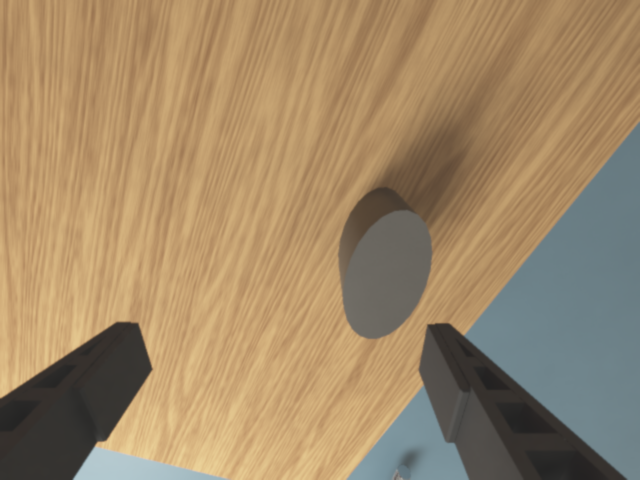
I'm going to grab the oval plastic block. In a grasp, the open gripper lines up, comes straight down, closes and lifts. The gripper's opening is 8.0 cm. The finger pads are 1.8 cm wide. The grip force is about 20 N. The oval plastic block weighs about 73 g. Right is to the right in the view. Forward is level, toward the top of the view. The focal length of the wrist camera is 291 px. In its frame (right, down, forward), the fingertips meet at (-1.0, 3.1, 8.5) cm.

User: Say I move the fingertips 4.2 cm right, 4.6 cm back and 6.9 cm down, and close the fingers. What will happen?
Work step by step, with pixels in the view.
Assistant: Open fingertips: (306, 319) and (445, 320)
Their height above the table: 2.0 cm
Way in: clear.
The fingers overlap it by 2.0 cm from their tips.
They only catch its edge, so the first finger pushes it aside.
Answer: A finger catches its edge, and pushes it aside.
